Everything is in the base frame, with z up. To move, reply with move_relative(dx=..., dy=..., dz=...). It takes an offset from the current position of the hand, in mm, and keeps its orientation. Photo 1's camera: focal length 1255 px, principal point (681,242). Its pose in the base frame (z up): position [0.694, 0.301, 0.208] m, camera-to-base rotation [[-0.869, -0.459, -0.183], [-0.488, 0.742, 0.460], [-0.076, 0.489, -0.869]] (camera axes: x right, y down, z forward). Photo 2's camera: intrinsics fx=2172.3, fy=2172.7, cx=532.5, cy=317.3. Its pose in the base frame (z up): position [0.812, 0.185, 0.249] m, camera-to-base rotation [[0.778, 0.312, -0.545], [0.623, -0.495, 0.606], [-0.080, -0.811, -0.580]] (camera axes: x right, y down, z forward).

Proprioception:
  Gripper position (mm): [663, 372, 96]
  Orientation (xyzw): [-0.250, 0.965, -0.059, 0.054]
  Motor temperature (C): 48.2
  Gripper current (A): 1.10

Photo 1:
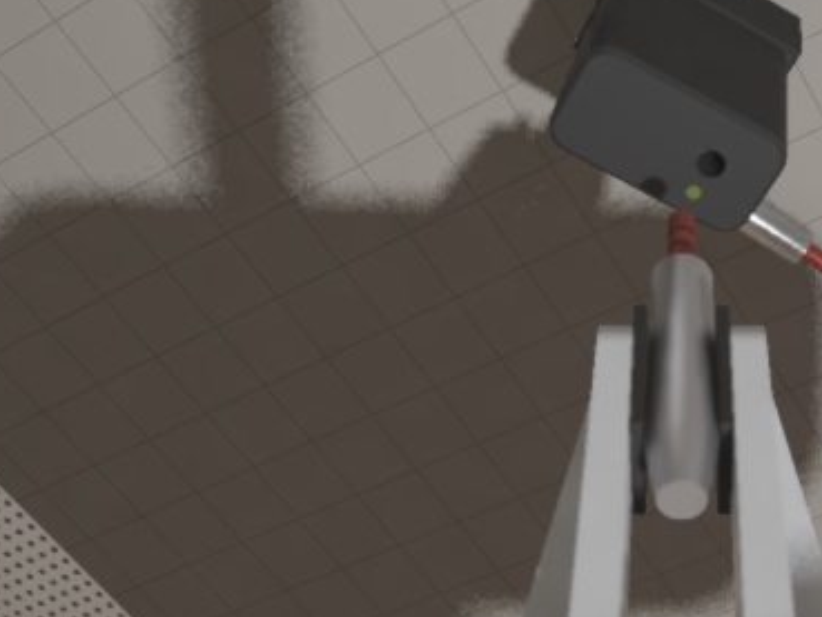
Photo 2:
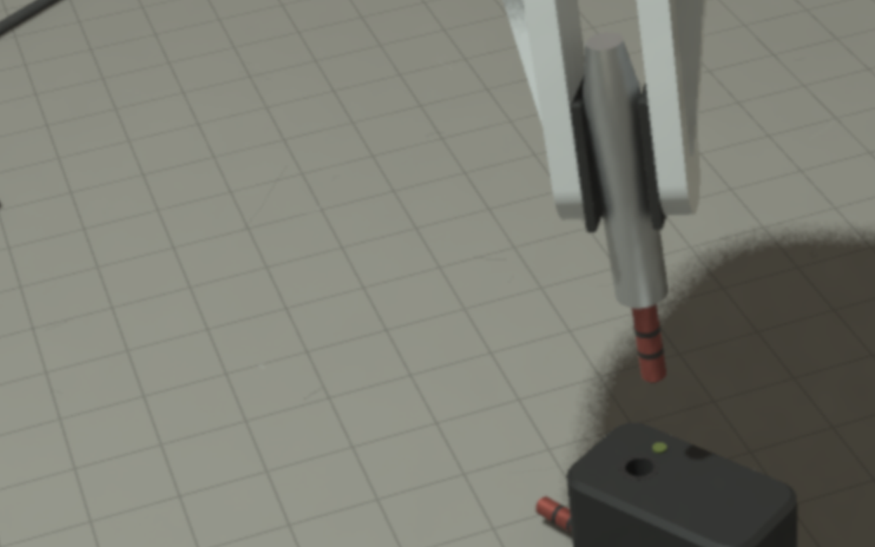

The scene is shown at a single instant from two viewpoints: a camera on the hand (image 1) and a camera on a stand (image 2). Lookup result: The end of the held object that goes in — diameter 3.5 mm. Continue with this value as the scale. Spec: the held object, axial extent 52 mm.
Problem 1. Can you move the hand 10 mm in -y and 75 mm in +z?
move_relative(dx=0, dy=-10, dz=75)
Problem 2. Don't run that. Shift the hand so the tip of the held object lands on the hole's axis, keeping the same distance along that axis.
move_relative(dx=-2, dy=-2, dz=0)
